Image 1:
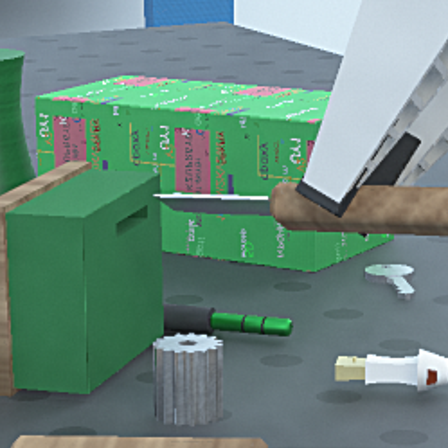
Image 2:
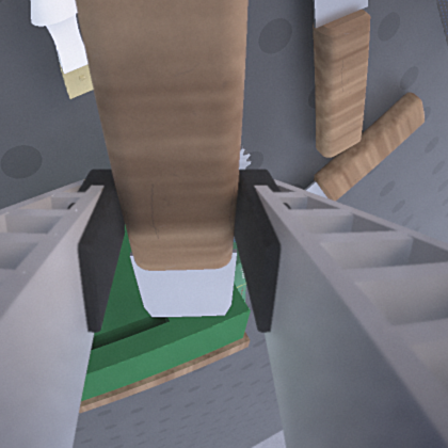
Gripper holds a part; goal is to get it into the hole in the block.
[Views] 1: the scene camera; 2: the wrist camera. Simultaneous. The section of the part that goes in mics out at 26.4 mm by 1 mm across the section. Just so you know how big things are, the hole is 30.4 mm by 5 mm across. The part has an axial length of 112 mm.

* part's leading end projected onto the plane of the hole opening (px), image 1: (111, 200)
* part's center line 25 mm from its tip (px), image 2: (185, 278)
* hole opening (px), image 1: (132, 221)
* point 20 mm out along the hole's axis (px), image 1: (188, 224)
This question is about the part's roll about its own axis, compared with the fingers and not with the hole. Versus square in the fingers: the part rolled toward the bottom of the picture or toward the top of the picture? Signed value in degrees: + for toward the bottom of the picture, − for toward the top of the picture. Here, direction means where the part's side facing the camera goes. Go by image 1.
0
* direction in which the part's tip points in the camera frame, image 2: [0.05, 0.67, 0.74]
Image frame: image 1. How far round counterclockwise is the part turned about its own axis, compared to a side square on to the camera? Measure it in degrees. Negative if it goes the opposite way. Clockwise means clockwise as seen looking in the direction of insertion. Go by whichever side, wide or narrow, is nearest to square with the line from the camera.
-11
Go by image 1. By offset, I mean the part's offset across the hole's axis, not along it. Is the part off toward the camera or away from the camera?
toward the camera
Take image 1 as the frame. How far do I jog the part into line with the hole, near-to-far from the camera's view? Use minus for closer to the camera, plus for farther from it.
+20.8 mm
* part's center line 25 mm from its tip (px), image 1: (238, 205)
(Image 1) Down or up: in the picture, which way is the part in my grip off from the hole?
up
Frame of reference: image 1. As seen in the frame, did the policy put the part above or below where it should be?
Above
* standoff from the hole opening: 18.3 mm
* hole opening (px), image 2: (128, 330)
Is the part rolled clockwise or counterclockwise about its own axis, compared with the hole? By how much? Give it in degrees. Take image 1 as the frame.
24° clockwise
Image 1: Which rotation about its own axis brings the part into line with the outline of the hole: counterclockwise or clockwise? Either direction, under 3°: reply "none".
counterclockwise
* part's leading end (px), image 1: (164, 202)
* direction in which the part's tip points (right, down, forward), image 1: [-0.95, -0.07, 0.31]
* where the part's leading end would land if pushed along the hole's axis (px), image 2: (188, 337)
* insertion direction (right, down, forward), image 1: [-0.93, -0.09, 0.35]
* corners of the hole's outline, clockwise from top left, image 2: (86, 338), (164, 310), (169, 321), (91, 350)
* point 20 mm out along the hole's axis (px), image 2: (121, 305)
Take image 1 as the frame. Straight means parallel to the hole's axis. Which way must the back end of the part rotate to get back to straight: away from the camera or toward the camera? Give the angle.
Toward the camera, 2°
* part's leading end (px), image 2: (188, 315)
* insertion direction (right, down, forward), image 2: [0.02, 0.69, 0.72]
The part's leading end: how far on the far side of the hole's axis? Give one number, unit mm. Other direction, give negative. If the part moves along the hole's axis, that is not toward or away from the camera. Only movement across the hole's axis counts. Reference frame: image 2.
-6.1
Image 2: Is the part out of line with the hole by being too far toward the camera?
Yes
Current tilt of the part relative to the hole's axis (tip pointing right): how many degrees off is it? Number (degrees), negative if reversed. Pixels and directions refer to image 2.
2
